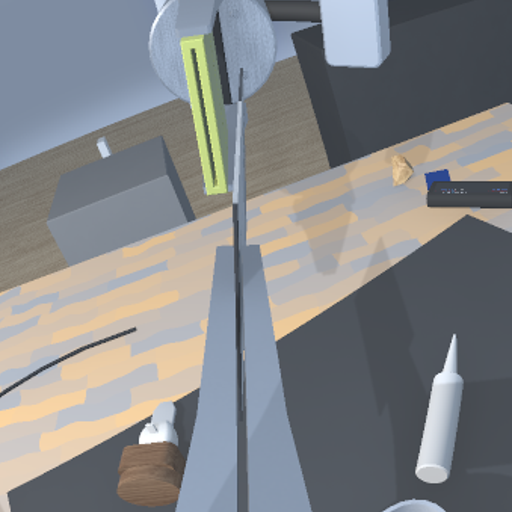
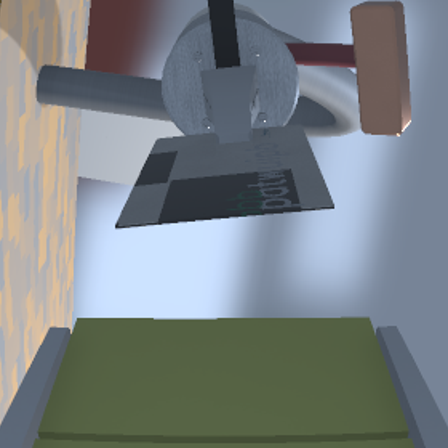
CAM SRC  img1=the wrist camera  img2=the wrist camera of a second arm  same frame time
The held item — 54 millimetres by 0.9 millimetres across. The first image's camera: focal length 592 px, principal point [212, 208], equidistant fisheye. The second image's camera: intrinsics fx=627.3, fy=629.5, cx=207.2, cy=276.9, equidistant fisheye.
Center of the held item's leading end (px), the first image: [243, 150]
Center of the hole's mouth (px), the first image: [205, 121]
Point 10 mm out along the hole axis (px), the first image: [204, 131]
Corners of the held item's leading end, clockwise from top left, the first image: [240, 72], [243, 71], [246, 221], [243, 221]
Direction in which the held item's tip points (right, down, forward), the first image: [0.06, -0.48, 0.88]
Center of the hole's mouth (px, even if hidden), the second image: [223, 333]
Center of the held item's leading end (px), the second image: [223, 217]
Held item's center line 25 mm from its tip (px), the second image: [225, 184]
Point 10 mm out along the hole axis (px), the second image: [223, 308]
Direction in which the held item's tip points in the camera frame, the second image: [-0.05, 0.45, -0.89]
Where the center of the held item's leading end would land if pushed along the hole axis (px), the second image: [223, 277]
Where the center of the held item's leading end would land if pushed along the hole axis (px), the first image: [241, 116]
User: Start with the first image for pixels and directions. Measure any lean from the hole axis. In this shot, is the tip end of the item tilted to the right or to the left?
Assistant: It's tilted to the right.
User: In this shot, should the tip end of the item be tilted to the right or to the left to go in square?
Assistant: It should be tilted to the left.
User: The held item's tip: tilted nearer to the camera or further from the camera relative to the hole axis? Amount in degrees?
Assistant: Further, 1°
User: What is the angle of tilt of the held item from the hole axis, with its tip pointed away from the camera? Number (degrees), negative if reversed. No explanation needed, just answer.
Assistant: 1
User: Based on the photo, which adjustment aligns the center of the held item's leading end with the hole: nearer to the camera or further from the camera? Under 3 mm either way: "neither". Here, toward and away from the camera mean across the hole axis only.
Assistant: neither
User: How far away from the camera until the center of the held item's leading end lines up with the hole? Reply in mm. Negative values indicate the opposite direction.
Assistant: 2
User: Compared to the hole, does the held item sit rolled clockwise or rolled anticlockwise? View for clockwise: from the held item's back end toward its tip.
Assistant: Clockwise
